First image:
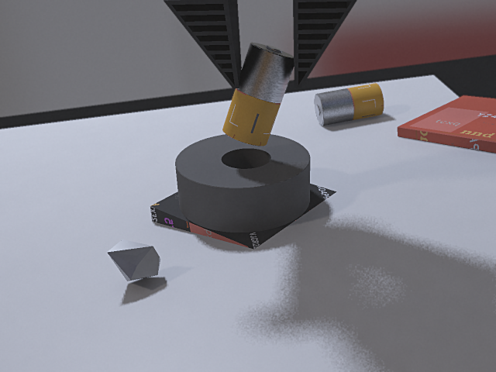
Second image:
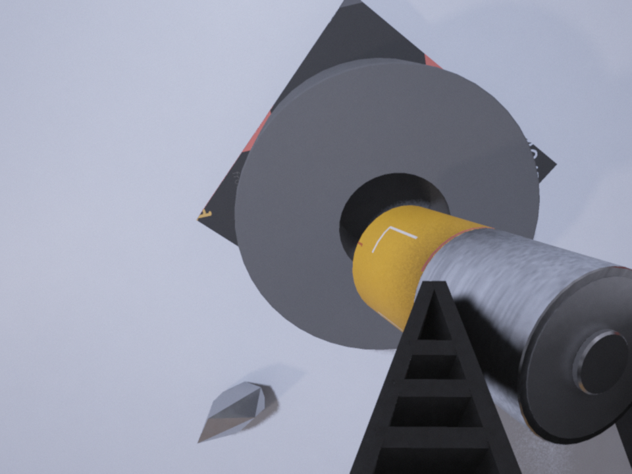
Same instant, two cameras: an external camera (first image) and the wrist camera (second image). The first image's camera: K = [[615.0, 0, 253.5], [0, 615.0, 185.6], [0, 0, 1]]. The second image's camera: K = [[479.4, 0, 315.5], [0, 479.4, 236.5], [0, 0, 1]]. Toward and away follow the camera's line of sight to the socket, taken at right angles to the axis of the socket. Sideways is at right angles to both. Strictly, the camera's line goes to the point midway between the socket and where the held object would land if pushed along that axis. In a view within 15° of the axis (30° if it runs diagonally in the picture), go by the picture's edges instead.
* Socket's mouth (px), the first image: (246, 158)
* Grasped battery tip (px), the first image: (244, 137)
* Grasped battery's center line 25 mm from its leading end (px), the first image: (258, 94)
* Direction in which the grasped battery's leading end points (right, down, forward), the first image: [-0.32, 0.90, 0.31]
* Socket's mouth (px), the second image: (394, 227)
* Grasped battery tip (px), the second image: (403, 261)
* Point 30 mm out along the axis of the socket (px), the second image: (420, 282)
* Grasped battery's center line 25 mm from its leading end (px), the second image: (474, 297)
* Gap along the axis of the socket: 14.1 mm
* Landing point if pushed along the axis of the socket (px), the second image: (393, 237)
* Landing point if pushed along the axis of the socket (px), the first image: (245, 160)
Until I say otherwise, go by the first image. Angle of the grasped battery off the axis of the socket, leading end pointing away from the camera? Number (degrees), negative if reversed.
-7
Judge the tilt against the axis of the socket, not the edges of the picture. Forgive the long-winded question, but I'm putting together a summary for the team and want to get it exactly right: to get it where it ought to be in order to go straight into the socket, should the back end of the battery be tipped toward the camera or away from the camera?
Toward
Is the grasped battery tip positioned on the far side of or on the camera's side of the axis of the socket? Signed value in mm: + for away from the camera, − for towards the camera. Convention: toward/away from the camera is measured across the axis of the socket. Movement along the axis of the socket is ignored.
-2.8
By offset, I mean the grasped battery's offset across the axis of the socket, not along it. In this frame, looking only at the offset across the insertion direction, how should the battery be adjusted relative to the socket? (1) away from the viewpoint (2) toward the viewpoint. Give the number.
1
